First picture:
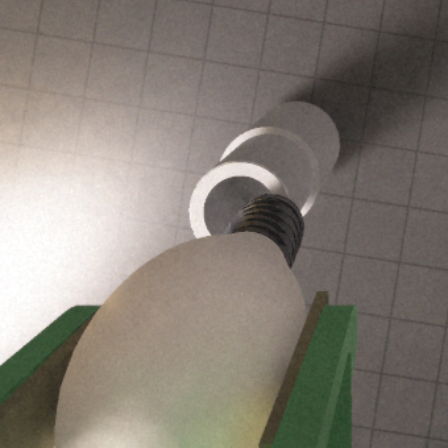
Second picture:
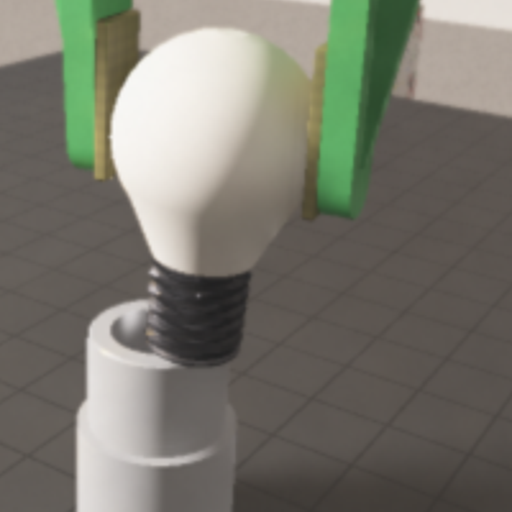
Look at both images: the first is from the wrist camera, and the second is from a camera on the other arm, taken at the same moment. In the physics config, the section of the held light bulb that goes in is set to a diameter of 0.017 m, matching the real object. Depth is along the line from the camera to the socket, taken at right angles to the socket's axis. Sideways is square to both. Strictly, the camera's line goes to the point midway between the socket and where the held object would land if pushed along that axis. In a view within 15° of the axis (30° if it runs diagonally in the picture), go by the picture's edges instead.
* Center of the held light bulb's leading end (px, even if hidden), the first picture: x=270, y=227
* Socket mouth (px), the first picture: x=240, y=212
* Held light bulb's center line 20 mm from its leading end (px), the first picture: x=238, y=284
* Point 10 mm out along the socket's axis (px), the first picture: x=219, y=237
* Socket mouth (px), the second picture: x=160, y=330
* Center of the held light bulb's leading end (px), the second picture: x=192, y=344
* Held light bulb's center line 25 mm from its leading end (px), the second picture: x=209, y=208
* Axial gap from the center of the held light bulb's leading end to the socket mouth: 0.7 mm
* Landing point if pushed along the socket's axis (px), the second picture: x=192, y=348
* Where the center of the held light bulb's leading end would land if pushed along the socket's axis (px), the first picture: x=271, y=225

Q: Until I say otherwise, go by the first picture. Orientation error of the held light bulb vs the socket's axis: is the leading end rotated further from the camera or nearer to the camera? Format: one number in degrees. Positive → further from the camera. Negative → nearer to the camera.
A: 3

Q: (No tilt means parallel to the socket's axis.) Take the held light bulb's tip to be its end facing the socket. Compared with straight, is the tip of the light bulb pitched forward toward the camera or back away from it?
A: The tip is pitched back away from the camera.

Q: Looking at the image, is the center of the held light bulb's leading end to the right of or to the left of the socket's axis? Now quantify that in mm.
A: 7.9 mm right

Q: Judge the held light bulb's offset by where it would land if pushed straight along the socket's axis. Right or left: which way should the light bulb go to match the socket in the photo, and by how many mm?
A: Left, 7.9 mm

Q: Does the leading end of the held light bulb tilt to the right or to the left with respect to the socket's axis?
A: Left

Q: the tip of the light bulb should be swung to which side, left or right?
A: right
